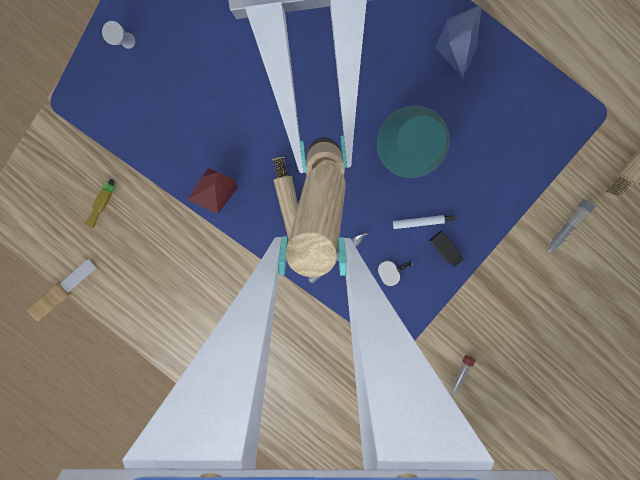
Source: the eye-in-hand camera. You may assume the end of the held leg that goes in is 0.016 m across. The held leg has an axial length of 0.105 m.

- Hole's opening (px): (325, 170)
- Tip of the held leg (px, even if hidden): (327, 171)
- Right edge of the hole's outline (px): (338, 169)
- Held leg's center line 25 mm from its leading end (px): (325, 185)
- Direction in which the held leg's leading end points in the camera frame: [0.08, -0.46, 0.88]
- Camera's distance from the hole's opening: 26.7 cm
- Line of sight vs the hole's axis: 18.4°
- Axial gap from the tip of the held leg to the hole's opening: 10.0 mm
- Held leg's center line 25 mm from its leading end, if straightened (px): (329, 185)
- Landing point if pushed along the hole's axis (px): (327, 166)
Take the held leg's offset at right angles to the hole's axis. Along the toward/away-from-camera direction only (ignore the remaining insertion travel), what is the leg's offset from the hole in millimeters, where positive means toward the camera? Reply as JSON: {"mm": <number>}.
{"mm": 2.5}
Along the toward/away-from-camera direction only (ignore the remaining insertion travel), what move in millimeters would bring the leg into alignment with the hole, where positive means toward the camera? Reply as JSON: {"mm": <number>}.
{"mm": -2.5}
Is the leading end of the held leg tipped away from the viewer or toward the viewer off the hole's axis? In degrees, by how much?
0.9° away
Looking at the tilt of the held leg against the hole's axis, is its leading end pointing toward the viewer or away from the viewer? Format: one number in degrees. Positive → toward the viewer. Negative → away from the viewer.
-0.9
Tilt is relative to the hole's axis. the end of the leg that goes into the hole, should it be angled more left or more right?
left
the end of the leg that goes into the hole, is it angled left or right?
right
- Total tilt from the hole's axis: 5.2°
